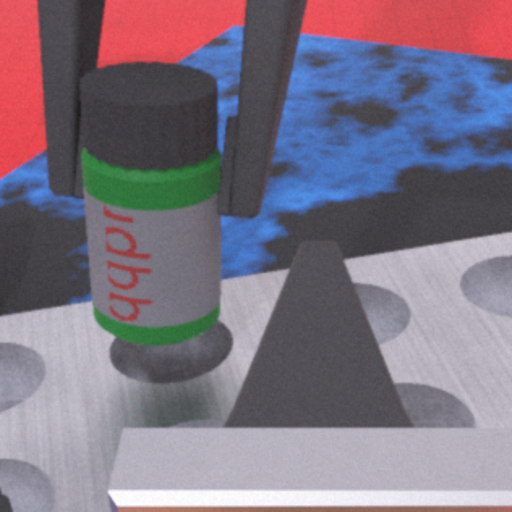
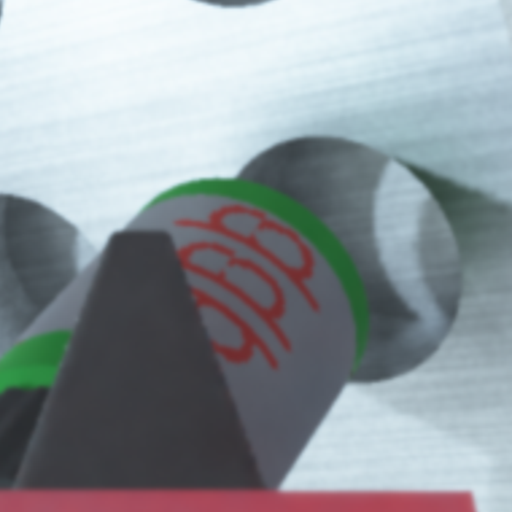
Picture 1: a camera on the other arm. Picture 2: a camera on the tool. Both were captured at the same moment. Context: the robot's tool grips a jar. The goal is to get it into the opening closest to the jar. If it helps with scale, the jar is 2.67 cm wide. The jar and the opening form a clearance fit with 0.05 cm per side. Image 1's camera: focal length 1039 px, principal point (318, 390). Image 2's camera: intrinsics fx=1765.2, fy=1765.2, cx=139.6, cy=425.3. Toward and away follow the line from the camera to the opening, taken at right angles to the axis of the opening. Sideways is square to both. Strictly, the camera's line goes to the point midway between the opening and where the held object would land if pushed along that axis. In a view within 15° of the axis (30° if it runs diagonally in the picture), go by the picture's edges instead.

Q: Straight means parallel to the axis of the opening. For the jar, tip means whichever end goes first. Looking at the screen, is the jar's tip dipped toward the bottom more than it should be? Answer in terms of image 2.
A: No

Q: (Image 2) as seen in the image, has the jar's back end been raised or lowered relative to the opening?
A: it's been lowered.

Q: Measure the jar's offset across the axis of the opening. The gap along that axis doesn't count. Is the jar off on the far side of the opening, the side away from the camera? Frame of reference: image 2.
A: Yes

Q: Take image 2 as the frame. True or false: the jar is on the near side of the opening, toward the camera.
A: False

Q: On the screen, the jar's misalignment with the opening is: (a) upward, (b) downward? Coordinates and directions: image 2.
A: (a) upward

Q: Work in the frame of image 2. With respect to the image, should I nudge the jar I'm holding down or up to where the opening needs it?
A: down
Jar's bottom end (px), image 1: (157, 317)
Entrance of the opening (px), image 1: (171, 345)
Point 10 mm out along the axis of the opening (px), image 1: (165, 308)
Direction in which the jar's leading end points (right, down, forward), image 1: [-0.06, 0.82, 0.57]
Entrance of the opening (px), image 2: (334, 263)
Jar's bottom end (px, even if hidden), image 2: (249, 289)
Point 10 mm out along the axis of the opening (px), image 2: (293, 301)
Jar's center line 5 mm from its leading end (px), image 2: (229, 314)
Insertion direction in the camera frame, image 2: [0.49, -0.45, 0.75]
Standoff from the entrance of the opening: 10.7 mm
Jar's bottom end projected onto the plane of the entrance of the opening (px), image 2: (294, 249)
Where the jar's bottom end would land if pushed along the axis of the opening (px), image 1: (164, 358)

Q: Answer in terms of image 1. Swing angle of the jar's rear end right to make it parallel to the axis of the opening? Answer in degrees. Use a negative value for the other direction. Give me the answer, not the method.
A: -6

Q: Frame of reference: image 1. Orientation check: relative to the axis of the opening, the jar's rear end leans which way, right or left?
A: Right

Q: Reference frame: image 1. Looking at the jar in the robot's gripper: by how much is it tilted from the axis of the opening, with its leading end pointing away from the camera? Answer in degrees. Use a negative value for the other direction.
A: -2

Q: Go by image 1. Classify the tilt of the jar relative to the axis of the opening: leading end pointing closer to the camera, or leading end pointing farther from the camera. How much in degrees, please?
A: 2° closer
